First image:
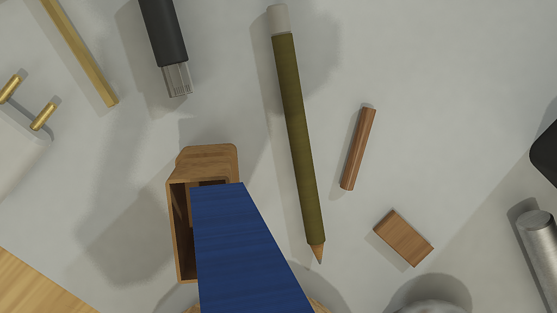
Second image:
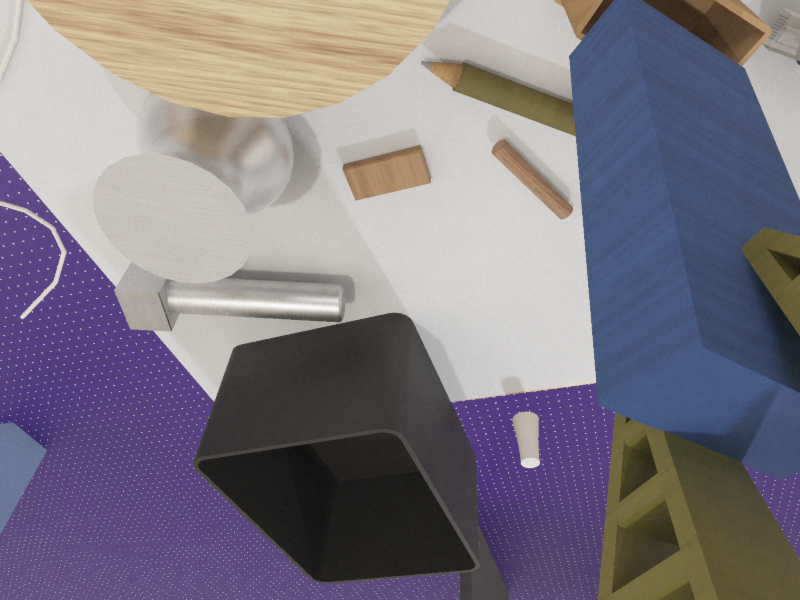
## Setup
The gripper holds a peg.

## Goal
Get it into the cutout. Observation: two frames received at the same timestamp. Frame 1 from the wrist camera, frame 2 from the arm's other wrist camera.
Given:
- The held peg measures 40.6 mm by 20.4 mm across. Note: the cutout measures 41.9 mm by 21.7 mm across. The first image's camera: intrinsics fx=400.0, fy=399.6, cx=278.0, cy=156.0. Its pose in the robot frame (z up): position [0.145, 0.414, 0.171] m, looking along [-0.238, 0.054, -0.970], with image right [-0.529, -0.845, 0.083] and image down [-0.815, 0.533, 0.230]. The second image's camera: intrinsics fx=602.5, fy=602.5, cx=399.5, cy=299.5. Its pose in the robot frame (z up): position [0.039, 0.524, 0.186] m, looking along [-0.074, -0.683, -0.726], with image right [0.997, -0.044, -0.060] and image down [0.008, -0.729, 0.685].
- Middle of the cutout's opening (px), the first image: [202, 231]
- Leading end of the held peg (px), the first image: [219, 233]
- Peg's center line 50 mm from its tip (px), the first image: [238, 306]
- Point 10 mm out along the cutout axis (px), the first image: [200, 242]
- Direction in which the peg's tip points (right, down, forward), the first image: [-0.24, -0.22, 0.95]
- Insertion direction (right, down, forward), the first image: [-0.08, -0.23, 0.97]
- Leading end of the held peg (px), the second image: [655, 62]
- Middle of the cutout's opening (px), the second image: [672, 32]
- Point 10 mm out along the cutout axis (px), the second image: [683, 47]
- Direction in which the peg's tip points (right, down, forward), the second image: [0.13, -0.77, 0.62]
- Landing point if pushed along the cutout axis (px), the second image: [652, 56]
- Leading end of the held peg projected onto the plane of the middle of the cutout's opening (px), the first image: [220, 230]
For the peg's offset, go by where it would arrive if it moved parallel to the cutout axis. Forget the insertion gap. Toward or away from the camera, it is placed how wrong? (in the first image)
Too much toward the camera
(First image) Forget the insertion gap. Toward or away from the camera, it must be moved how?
Away from the camera
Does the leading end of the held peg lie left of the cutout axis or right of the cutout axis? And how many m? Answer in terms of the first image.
Right, 0.0069 m
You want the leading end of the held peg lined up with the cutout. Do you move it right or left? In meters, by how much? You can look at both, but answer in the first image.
Left, 0.0069 m
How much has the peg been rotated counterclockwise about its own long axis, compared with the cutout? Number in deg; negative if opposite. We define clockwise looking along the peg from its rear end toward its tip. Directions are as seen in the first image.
-1
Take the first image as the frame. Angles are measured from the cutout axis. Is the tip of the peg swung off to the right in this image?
No.
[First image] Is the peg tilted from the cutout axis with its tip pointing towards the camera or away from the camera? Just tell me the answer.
Away
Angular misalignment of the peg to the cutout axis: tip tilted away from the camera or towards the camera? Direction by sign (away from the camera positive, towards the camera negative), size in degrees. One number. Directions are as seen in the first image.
2
